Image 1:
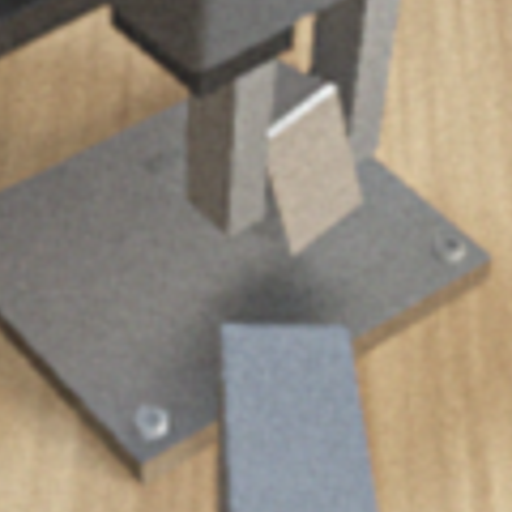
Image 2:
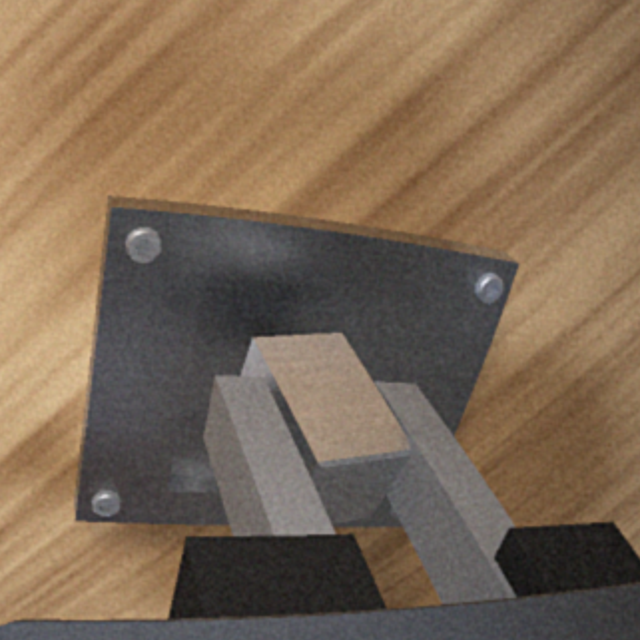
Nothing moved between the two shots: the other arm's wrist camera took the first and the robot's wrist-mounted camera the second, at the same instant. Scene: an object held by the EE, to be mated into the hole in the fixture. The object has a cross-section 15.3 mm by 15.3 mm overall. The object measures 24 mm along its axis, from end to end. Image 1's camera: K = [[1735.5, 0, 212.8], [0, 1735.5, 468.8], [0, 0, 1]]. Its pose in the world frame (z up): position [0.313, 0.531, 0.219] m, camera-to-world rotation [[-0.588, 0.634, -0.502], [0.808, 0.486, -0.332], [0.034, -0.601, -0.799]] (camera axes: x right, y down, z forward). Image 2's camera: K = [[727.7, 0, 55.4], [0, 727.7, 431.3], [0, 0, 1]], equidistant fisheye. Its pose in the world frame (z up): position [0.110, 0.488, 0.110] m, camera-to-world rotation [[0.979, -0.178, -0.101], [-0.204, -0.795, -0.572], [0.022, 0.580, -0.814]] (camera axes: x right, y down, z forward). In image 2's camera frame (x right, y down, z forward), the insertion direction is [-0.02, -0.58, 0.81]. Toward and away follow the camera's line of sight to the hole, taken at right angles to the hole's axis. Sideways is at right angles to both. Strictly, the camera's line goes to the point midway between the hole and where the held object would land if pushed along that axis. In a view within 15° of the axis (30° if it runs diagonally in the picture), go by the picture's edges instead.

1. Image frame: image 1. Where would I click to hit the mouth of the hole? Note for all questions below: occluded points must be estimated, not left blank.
(212, 172)

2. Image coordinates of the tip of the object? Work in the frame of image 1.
(297, 212)

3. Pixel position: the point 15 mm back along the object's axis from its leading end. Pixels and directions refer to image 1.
(278, 141)

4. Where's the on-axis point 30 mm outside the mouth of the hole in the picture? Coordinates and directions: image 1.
(218, 36)

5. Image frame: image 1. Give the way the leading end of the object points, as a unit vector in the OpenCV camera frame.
[0.24, 0.63, 0.74]

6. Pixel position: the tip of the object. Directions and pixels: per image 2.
(283, 369)

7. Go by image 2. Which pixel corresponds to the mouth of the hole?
(223, 453)

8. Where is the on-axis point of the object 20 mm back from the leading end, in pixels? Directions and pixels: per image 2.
(336, 469)

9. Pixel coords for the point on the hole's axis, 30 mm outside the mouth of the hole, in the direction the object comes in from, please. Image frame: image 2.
(261, 571)

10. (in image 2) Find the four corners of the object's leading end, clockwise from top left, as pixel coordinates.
(253, 337), (336, 333), (309, 398), (231, 405)

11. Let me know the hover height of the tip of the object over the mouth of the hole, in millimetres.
11.3 mm

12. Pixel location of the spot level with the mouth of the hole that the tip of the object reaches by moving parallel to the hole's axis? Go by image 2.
(264, 335)

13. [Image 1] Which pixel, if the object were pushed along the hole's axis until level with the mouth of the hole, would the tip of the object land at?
(292, 260)

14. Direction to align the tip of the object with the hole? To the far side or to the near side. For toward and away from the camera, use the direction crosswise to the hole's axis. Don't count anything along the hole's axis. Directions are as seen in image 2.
far side

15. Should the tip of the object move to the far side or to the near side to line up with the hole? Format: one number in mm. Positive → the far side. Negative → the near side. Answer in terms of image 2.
20.0

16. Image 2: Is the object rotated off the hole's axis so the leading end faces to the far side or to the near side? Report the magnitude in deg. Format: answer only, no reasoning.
near side, 16°

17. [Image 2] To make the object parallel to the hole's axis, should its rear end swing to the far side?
no

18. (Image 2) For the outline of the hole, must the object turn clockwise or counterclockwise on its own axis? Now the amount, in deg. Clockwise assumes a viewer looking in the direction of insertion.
clockwise, 2°

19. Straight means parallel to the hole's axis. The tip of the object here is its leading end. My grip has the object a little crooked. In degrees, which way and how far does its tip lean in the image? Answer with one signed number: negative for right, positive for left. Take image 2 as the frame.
2°

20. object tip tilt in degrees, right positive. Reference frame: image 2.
-2

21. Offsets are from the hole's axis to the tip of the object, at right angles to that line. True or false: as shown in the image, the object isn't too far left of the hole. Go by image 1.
True

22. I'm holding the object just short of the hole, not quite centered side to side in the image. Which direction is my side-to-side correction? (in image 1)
Leftward.

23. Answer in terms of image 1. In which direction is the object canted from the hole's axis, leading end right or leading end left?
right

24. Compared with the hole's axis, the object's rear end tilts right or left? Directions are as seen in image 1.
left
